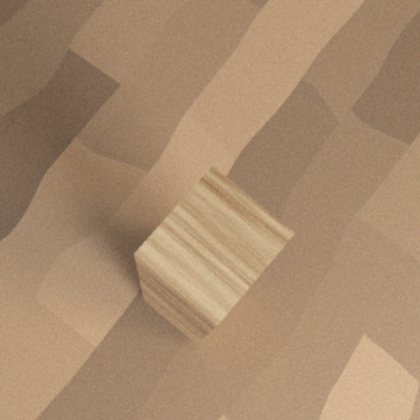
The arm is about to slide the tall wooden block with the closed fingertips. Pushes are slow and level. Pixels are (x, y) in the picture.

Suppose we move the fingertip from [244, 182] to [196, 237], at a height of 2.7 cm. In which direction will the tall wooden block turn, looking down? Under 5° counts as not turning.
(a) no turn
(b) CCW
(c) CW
b
